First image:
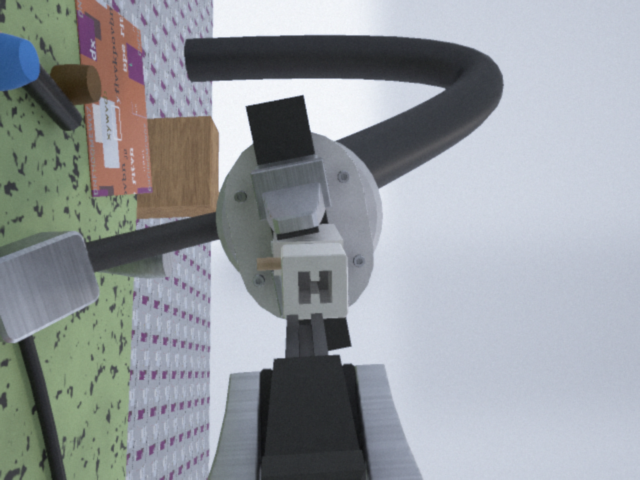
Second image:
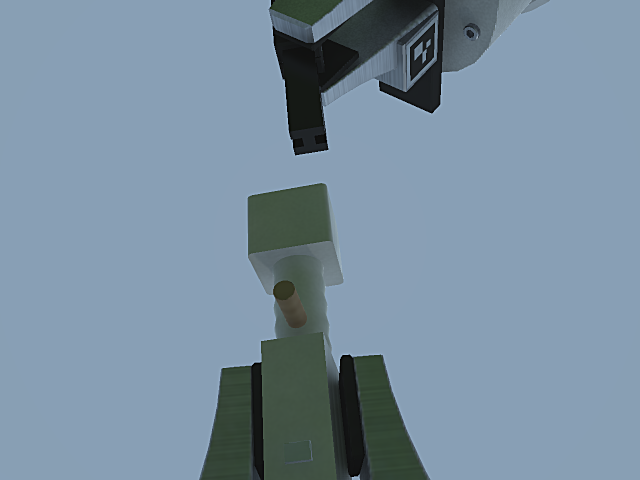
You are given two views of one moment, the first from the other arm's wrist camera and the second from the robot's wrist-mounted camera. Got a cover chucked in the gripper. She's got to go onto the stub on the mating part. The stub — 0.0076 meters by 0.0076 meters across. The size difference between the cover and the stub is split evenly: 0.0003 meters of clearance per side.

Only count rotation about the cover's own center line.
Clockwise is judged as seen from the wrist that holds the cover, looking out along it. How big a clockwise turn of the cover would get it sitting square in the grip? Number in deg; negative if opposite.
10

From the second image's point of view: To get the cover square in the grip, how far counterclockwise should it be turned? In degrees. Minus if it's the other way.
-10

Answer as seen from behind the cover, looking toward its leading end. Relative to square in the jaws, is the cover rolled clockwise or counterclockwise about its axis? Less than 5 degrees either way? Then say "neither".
counterclockwise

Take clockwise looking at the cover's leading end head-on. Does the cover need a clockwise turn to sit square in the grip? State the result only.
no
